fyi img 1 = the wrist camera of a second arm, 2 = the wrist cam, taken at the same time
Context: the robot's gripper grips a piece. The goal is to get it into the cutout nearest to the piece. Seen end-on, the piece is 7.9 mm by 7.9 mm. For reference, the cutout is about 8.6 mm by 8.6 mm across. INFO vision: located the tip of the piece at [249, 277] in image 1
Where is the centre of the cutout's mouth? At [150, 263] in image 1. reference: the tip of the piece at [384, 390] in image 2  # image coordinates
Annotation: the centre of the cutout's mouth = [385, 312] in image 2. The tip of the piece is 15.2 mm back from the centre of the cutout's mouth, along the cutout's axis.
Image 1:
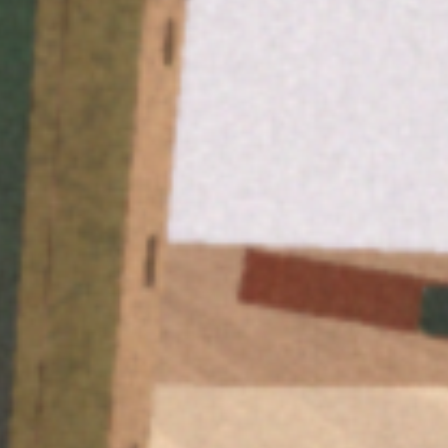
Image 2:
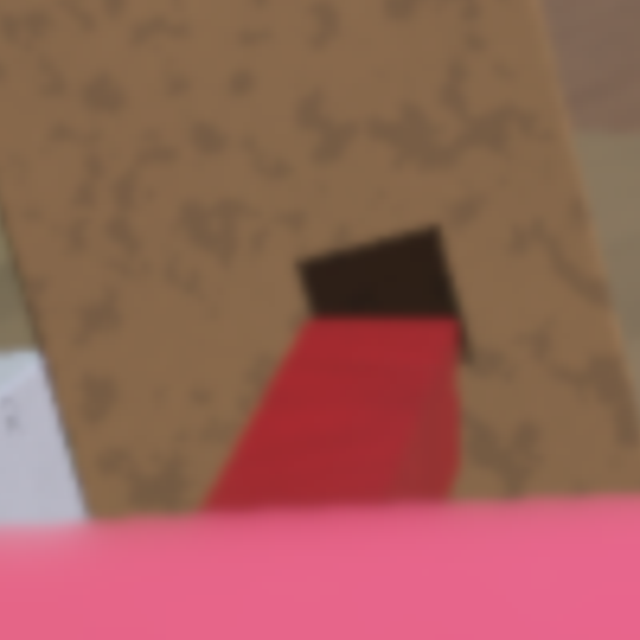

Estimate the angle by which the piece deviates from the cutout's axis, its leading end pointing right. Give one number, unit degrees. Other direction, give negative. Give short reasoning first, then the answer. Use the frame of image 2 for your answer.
Leading end at [384, 390]
10 mm back along its center line: [354, 458]
If it were straight, that would be at [397, 447]
The difference has a component of 45.1 px left
At about 20.41 px/mm, that's 45.1 / 20.41 = 2.2 mm
Its rear end leans asin(2.2 / 10) = 13° that way, so its leading end points right
So: 13

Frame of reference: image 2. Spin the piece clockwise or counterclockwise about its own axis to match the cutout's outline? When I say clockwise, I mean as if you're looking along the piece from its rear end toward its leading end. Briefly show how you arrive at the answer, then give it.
Across its leading end, its midline runs from [309, 389] to [459, 391]
Matched to the cutout, that would run from [312, 404] to [457, 376]
So it's rolled about 12° clockwise
So: Counterclockwise

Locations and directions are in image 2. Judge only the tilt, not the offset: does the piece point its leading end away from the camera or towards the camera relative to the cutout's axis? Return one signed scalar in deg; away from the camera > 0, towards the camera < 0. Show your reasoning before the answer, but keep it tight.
Leading end at [384, 390]
10 mm back along its center line: [354, 458]
If it were straight, that would be at [397, 447]
The difference has a component of 2.3 px away from the camera
At about 19.54 px/mm, that's 2.3 / 19.54 = 0.1 mm
Its rear end leans asin(0.1 / 10) = 1° that way, so its leading end points towards the camera
So: -1

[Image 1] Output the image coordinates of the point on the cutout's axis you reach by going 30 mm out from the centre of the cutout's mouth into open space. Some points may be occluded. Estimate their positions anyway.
[349, 288]

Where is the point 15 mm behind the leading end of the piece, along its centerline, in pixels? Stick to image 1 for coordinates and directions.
[345, 293]

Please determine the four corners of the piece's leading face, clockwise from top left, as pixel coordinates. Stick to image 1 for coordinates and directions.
[245, 247], [262, 253], [253, 306], [235, 301]

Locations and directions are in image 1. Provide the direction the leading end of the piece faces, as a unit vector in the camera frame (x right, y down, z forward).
[-0.91, -0.20, 0.36]

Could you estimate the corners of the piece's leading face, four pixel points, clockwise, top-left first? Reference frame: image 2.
[306, 317], [457, 319], [462, 463], [313, 460]

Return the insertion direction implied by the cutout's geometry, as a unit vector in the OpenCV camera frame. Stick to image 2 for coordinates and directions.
[-0.02, -0.21, 0.98]

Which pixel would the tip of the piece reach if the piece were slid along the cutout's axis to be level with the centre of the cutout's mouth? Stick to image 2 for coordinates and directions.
[367, 316]

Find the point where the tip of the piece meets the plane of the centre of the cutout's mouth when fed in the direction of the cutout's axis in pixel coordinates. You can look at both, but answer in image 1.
[149, 265]
